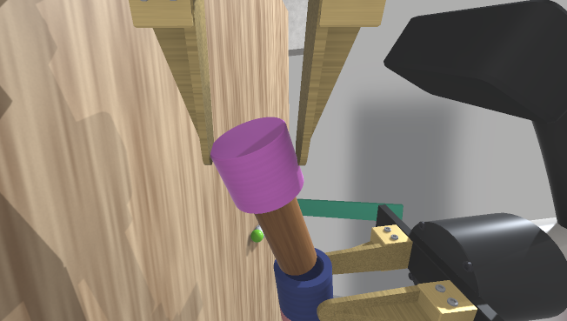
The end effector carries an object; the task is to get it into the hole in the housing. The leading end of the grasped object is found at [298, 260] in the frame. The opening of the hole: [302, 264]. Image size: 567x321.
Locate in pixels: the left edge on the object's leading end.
[283, 263]
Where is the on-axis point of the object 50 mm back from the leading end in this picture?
[268, 189]
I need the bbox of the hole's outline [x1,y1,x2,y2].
[282, 251, 322, 280]
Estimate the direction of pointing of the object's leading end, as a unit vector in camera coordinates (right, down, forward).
[0.36, 0.79, 0.50]
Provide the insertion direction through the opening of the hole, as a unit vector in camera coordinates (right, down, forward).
[0.16, 0.90, 0.42]
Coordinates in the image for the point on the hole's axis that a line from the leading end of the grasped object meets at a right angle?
[301, 261]
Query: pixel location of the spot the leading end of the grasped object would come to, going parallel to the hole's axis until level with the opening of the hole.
[298, 263]
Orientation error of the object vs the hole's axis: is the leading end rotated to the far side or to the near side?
far side
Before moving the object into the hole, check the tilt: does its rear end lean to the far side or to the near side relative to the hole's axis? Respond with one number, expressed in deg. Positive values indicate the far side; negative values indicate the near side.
-8
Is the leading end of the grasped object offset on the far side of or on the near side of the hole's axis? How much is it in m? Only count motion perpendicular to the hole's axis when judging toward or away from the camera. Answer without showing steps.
far side, 0.0009 m
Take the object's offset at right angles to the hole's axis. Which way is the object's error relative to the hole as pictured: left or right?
Left
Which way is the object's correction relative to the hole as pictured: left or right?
Right
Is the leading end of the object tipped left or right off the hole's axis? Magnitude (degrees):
right, 11 degrees
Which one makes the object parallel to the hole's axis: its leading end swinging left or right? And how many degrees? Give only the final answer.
left, 11 degrees
